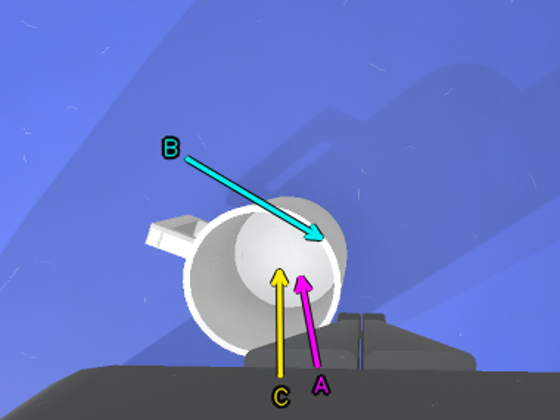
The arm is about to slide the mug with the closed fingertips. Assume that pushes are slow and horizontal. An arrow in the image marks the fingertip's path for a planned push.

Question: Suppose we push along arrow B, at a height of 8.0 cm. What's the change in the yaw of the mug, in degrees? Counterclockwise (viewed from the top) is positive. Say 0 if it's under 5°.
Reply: -40
